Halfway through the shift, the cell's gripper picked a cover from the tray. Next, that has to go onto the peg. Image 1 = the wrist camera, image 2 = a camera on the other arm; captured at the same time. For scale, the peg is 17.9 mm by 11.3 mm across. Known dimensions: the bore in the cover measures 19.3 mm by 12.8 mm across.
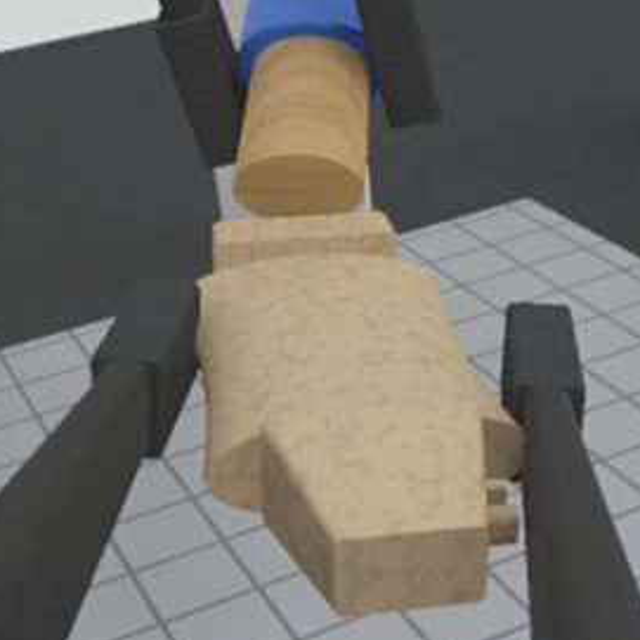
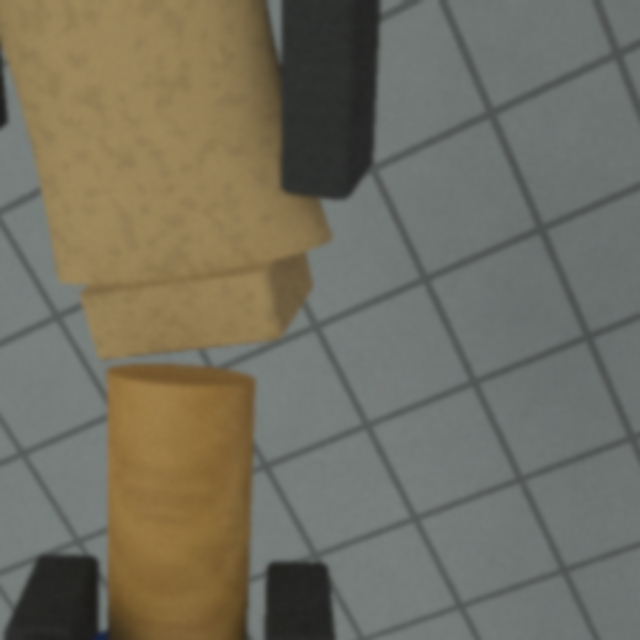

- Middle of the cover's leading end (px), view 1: (300, 274)
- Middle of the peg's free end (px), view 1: (298, 190)
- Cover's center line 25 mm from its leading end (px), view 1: (329, 351)
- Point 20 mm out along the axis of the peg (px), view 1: (289, 277)
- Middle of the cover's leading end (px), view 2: (207, 323)
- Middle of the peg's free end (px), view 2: (180, 374)
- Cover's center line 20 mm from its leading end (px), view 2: (166, 162)
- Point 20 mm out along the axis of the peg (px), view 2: (183, 198)
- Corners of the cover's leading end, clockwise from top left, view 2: (141, 307), (316, 285), (281, 340), (95, 361)
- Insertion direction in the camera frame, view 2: [-0.03, 0.95, 0.32]
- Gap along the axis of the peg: 4.2 mm
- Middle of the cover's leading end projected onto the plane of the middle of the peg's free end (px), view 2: (206, 357)
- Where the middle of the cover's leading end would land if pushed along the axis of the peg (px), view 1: (302, 256)
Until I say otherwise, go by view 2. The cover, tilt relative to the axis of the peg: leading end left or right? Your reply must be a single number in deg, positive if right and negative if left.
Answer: +15
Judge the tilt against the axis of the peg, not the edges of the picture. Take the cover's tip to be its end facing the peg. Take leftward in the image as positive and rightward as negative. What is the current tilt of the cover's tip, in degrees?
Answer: -15°
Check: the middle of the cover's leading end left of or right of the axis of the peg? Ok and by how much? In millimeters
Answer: Right, 3.1 mm
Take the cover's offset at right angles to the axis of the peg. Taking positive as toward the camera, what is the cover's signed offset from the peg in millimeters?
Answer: -10.5 mm
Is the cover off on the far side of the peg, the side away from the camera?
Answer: Yes
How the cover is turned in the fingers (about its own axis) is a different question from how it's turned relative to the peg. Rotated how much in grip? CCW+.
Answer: +2°
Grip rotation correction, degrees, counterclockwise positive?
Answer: -2°
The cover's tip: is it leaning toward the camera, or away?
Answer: away
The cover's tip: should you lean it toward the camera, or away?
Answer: toward
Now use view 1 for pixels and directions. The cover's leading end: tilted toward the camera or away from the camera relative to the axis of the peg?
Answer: Away
